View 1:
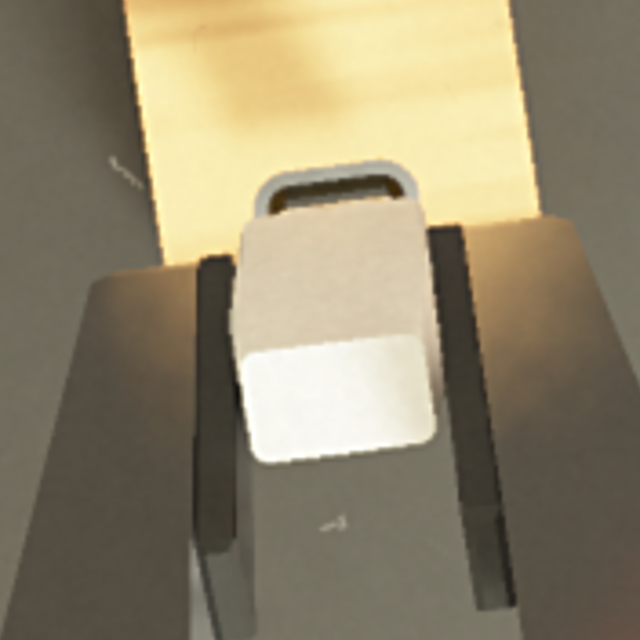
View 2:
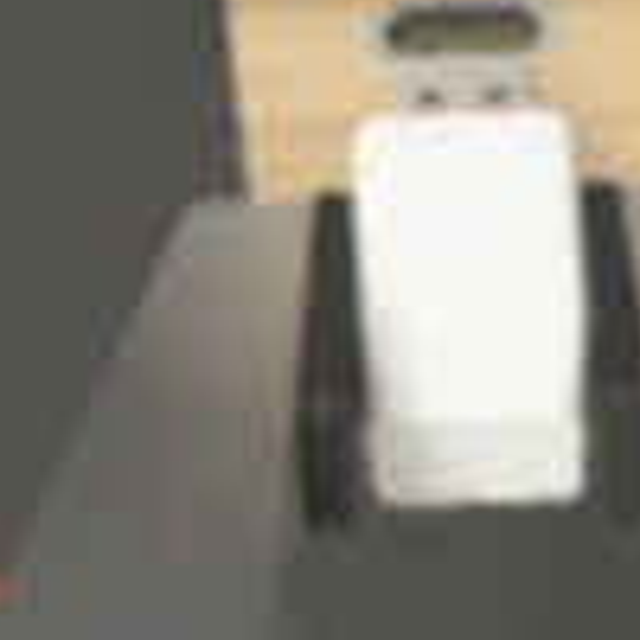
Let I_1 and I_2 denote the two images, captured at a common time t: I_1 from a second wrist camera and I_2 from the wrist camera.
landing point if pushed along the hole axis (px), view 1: [339, 202]
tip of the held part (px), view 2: [462, 74]
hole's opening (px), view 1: [336, 203]
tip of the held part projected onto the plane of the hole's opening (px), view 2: [460, 32]
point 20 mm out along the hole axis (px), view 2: [474, 286]
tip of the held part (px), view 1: [338, 221]
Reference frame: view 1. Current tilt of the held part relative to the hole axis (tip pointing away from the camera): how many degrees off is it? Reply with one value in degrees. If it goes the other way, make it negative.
0
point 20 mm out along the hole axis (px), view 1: [335, 317]
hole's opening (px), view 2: [463, 32]
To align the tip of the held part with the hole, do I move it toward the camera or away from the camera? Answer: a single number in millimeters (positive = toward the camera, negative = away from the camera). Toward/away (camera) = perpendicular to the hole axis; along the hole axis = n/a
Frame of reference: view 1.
-0.1
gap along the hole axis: 3.5 mm
